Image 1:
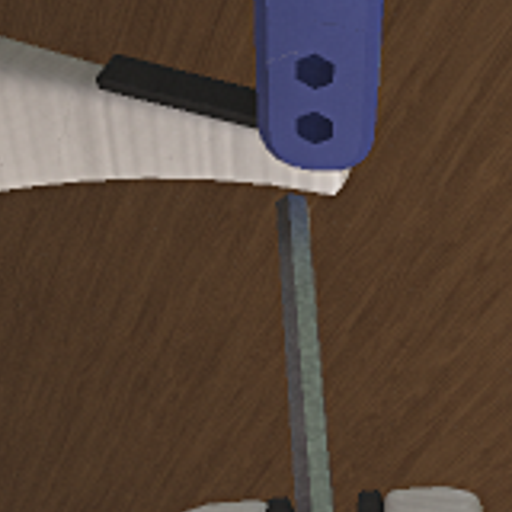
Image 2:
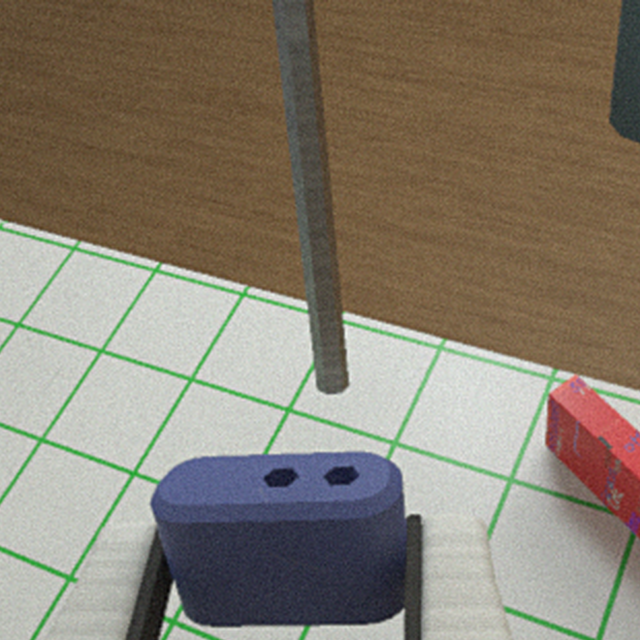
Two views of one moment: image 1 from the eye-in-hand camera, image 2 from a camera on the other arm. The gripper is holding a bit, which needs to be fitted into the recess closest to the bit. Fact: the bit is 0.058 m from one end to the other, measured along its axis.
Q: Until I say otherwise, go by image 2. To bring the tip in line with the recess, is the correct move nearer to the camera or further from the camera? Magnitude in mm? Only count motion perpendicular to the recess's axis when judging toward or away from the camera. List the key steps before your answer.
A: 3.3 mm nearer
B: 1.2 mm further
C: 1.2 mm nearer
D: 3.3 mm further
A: Image 2: tip at (333, 389), recess at (341, 475)
Image 1: tip at (292, 204), recess at (314, 128)
Let g be the gap along the axis, d the offset away from image 2's camera, and s the offset to the right in image 2
s ≈ 0.3 mm
In image 2 it looks 8.1 mm out along the axis: 0.82 g + 0.57 d = 8.1
In image 1 it looks -1.1 mm across the axis (right is positive): 0.96 d + 0.28 s = -1.1
Solving: g = 10.7 mm, d = -1.2 mm
Answer: B

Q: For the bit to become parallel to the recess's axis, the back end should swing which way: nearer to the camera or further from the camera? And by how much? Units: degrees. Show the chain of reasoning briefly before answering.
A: If it were straight, the bit would be seen about 61° from end-on
It's seen about 69° from end-on
Its back end leans 69 - 61 = 8° further from the camera, so its tip points nearer to the camera
Answer: nearer, 8 degrees

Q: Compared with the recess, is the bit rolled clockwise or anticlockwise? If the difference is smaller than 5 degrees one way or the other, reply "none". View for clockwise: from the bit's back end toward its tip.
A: anticlockwise

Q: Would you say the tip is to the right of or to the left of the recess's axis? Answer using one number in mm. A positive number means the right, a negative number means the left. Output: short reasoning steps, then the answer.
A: Tip at (333, 389), recess at (341, 475)
Gap along the axis ≈ 10.7 mm
Pushed straight in, it lands at (345, 482)
Its miss has a component of 3.3 px to the right
Scale that way ≈ 9.81 px/mm
Offset = 3.3 / 9.81 = 0.3 mm
Answer: 0.3

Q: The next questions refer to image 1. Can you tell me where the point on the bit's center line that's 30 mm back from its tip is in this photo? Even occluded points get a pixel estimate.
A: (312, 464)

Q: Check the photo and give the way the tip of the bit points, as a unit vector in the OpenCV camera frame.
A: [-0.14, -0.78, 0.60]

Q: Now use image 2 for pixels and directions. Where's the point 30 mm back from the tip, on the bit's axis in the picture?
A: (295, 23)

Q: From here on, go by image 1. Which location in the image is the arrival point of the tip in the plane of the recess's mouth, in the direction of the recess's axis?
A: (302, 131)
